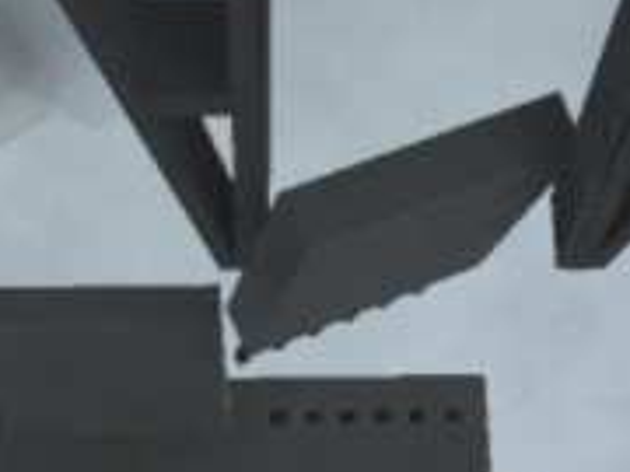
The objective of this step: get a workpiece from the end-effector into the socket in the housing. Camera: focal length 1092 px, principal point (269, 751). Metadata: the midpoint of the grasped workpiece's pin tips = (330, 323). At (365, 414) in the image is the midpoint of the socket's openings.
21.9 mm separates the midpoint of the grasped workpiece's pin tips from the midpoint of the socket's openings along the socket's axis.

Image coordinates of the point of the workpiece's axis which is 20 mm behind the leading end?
(383, 246)
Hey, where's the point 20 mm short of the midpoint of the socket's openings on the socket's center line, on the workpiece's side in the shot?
(377, 328)
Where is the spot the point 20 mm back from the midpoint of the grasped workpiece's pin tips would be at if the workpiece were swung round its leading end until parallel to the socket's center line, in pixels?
(338, 207)
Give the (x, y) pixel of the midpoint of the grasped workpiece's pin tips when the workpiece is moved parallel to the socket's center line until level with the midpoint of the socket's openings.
(322, 417)
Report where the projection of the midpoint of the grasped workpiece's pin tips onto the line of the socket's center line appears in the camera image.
(378, 319)
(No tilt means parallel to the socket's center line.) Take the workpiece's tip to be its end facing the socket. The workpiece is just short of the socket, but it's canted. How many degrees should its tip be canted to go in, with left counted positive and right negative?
-15°
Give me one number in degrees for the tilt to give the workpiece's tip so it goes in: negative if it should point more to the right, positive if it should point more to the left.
-15°
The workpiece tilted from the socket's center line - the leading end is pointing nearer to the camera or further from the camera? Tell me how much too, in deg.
Further, 10°
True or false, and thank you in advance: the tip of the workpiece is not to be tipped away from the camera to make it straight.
True
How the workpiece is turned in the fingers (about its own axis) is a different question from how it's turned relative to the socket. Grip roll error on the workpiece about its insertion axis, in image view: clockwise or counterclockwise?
counterclockwise
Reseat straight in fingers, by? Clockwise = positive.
+26°
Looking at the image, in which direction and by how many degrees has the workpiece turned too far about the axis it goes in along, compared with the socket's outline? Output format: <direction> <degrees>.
counterclockwise 27
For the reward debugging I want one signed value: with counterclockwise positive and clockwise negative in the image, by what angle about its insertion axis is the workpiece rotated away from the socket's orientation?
27°
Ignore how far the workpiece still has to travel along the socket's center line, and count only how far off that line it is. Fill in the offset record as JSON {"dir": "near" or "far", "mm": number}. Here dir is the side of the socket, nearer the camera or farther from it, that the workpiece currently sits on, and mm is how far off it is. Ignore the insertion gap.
{"dir": "near", "mm": 1.3}
